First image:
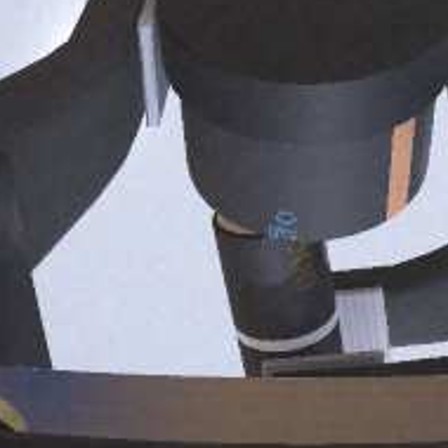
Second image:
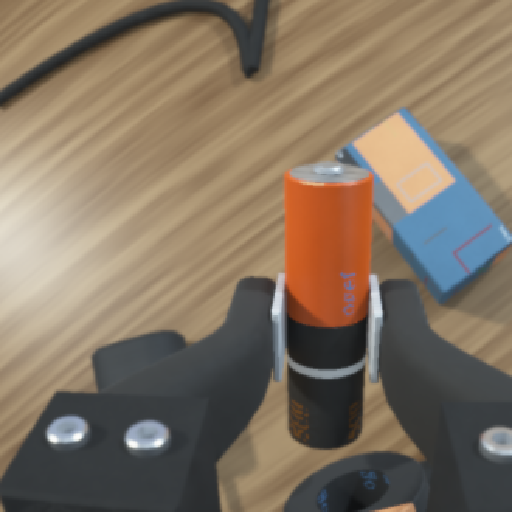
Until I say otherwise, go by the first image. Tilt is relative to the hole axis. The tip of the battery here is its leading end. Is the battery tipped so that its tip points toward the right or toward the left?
Its tip points toward the left.
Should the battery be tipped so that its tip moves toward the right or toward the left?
Its tip should move toward the right.
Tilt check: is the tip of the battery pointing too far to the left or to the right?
left
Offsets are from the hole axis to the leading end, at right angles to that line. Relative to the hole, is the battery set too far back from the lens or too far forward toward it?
Too far back from the lens, 2.2 mm.
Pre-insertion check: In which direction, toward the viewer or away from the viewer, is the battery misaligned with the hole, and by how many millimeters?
Away from the viewer, 2.2 mm
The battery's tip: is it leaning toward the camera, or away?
away
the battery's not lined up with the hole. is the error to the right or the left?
to the left
